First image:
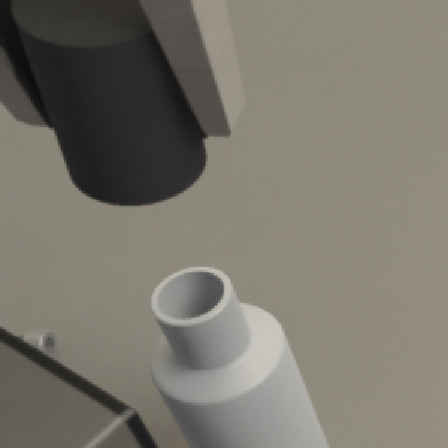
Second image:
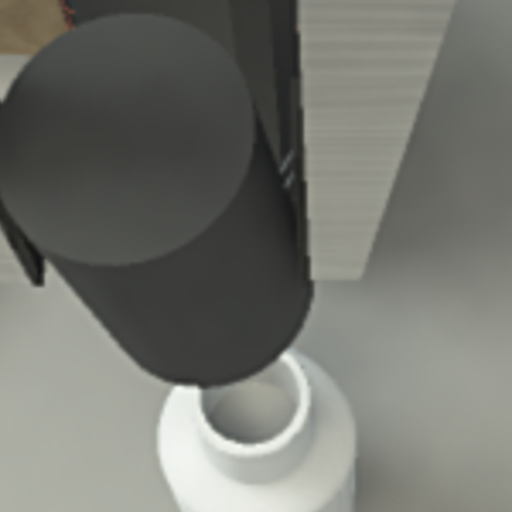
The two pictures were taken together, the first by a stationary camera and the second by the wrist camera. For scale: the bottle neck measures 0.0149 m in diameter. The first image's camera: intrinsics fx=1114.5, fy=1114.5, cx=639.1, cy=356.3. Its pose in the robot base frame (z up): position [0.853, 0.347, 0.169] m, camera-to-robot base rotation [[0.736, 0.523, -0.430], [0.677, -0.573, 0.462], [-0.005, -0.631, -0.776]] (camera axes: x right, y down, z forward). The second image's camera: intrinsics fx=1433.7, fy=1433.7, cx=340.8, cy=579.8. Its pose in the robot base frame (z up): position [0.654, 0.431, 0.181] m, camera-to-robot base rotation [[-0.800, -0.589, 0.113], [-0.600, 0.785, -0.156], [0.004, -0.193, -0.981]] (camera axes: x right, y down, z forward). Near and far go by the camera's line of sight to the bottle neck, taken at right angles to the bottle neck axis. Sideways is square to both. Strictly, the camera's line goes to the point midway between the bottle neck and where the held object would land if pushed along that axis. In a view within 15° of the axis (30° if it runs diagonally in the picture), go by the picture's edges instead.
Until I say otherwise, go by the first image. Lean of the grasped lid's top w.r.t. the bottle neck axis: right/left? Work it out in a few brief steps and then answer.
Leading end at [138, 162]
30 mm back along its center line: [94, 4]
If it were straight, that would be at [64, 1]
The difference has a component of 25.9 px right
At about 7.42 px/mm, that's 25.9 / 7.42 = 3.5 mm
Its top leans asin(3.5 / 30) = 7° that way, so its leading end points left
So: Right
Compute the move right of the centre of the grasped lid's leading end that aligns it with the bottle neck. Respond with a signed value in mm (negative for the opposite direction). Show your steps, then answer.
Leading end at [138, 162], bottle neck at [190, 294]
Gap along the axis ≈ 32.8 mm
Pushed straight on, it lands at [200, 296]
Its miss has a component of 8.1 px right
Scale that way ≈ 5.66 px/mm
Offset = 8.1 / 5.66 = 1.4 mm
So: -1.4
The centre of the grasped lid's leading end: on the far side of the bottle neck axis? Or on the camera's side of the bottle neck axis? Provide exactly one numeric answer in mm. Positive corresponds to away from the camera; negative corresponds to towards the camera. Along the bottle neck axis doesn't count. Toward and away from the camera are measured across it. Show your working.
The first image: leading end at [138, 162], bottle neck at [190, 294]
The second image: leading end at [209, 286], bottle neck at [249, 396]
Let g be the gap along the axis, d the offset away from the first image's camera, and s the offset to the right in the first image
s ≈ 1.4 mm
In the first image it looks 22.9 mm out along the axis: 0.73 g + 0.68 d = 22.9
In the second image it looks 11.2 mm out along the axis: 0.32 g - 0.85 d - 0.41 s = 11.2
Solving: g = 32.8 mm, d = -1.5 mm
So: -1.5
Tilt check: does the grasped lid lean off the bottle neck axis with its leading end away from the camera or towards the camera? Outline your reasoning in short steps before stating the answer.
If it were straight, the grasped lid would be seen about 53° from end-on
It's seen about 49° from end-on
Its top leans 53 - 49 = 4° towards the camera, so its leading end points away from the camera
So: Away
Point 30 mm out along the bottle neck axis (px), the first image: [133, 172]
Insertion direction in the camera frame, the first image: [0.00, 0.63, 0.78]
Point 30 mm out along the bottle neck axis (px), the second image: [232, 301]
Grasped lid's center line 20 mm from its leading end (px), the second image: [156, 196]
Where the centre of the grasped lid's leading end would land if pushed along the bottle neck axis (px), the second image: [232, 393]
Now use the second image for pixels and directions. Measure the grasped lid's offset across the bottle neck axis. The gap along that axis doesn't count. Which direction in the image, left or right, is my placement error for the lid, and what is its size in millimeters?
Left, 1.9 mm
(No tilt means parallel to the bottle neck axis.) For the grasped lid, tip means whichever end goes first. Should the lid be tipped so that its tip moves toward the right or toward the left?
Its tip should move toward the left.
